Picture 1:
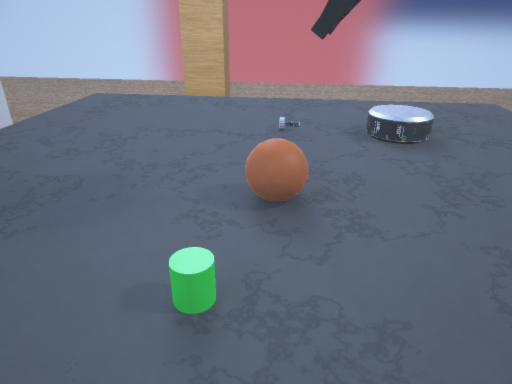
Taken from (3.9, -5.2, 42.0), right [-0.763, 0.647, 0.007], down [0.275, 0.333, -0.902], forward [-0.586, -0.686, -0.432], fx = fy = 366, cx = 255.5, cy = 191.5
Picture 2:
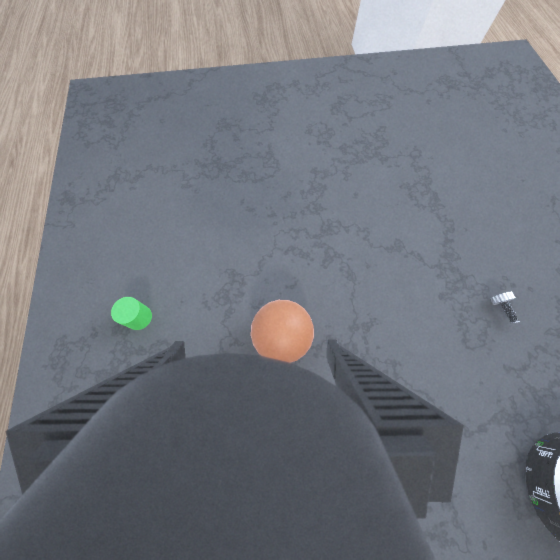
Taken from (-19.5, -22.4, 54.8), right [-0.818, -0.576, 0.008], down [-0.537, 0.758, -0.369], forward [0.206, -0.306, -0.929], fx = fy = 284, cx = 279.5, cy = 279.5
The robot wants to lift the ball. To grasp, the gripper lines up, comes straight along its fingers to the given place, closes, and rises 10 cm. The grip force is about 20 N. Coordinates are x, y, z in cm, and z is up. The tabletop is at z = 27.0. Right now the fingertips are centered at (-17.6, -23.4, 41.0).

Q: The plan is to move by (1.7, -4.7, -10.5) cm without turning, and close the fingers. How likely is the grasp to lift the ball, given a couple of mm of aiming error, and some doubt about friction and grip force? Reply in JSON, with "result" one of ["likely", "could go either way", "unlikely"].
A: {"result": "could go either way"}
